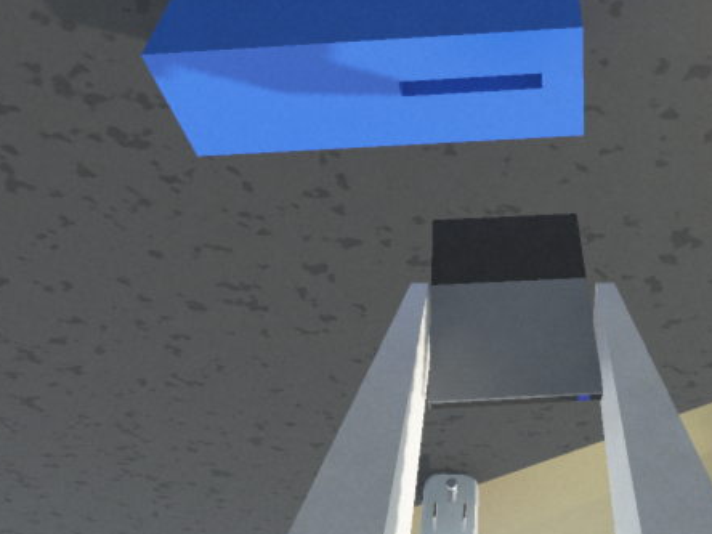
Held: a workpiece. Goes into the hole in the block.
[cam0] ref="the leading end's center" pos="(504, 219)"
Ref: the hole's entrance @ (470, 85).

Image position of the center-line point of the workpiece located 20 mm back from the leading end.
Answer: (511, 324)
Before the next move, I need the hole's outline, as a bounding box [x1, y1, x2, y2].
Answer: [398, 73, 542, 96]
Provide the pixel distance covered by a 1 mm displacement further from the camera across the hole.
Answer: 4.2
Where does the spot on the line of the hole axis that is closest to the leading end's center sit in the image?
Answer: (465, 179)
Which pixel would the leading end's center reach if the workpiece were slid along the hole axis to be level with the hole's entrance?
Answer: (505, 125)
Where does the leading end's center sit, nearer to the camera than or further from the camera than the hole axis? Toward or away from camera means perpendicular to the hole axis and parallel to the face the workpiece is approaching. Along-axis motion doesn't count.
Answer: Further
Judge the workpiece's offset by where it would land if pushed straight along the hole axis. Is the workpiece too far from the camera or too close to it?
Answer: Too far from the camera, by 10.0 mm.
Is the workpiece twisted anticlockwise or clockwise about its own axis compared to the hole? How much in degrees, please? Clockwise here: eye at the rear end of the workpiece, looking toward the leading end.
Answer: 4° clockwise
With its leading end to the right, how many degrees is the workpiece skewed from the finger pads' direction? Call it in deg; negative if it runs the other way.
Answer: -3
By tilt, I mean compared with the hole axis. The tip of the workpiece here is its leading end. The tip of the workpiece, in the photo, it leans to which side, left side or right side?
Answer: left
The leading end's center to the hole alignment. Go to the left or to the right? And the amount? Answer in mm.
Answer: 6.7 mm left
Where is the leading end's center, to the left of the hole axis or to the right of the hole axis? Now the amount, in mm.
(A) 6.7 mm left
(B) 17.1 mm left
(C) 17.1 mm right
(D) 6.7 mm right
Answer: D
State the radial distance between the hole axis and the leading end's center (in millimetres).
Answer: 12.0
